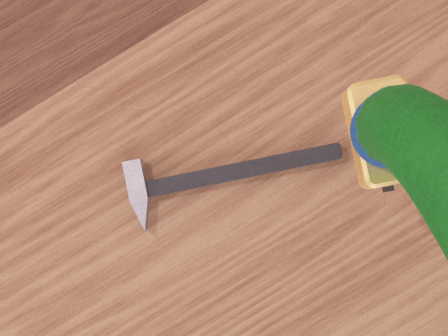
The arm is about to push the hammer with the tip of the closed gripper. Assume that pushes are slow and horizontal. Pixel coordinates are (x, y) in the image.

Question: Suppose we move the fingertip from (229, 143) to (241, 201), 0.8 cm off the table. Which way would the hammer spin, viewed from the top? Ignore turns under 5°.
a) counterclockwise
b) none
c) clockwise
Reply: c
